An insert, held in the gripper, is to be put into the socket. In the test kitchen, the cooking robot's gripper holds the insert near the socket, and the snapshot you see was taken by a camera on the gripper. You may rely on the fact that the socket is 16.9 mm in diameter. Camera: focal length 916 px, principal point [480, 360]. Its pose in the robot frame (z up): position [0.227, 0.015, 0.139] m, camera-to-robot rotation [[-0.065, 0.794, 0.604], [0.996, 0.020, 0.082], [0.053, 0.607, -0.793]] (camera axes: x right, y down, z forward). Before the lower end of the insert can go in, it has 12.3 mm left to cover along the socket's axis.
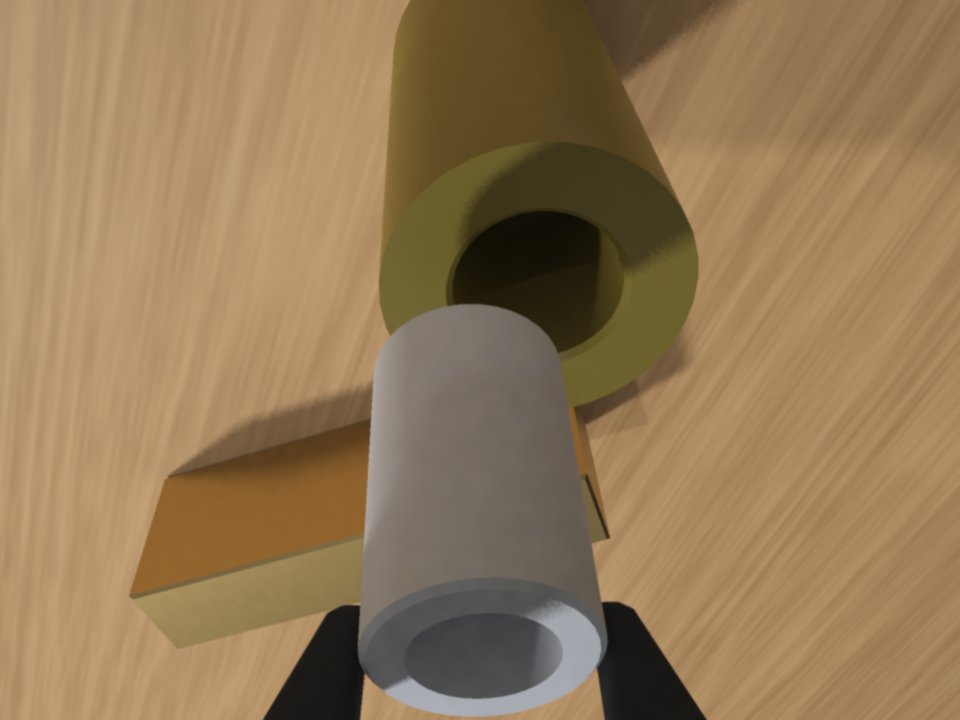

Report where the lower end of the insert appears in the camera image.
[467, 378]

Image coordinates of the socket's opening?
[539, 291]

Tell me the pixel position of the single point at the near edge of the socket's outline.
[531, 215]

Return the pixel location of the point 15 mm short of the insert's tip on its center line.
[475, 513]

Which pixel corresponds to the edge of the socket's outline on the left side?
[453, 302]

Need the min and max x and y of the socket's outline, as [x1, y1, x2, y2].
[452, 214, 625, 360]

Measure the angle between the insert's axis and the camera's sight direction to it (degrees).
43°

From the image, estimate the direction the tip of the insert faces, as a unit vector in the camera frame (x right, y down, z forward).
[-0.05, -0.66, 0.75]

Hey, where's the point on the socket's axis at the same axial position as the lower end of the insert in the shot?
[553, 368]

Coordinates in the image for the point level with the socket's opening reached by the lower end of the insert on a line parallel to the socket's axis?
[462, 299]

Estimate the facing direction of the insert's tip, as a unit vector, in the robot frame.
[-0.07, 0.00, -1.00]

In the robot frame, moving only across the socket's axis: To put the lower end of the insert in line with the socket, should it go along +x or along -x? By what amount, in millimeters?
-x, 1 mm

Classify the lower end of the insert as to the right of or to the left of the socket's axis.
Left

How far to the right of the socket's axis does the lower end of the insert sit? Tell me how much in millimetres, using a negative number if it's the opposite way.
-8

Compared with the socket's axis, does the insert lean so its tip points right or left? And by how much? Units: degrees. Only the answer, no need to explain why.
Right, 1°

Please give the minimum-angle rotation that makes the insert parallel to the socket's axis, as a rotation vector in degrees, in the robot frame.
[0, -4, 0]

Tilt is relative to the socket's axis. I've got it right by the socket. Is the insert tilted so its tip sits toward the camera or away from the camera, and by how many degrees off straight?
Tip toward the camera, 4°

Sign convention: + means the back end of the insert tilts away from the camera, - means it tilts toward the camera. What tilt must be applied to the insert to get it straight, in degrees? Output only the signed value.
-4

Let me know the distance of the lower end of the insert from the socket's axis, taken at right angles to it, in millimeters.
8 mm
